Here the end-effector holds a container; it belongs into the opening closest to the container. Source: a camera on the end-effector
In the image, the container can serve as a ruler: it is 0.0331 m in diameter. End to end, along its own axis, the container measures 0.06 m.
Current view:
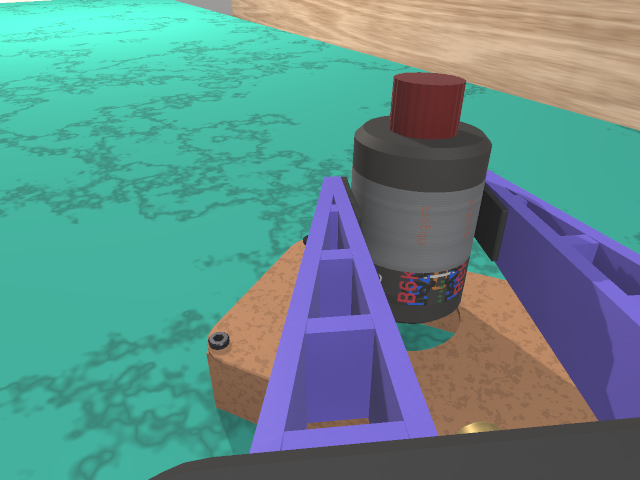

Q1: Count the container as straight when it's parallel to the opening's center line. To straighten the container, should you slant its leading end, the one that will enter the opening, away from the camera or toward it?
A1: away
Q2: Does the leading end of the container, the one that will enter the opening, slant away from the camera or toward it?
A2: toward
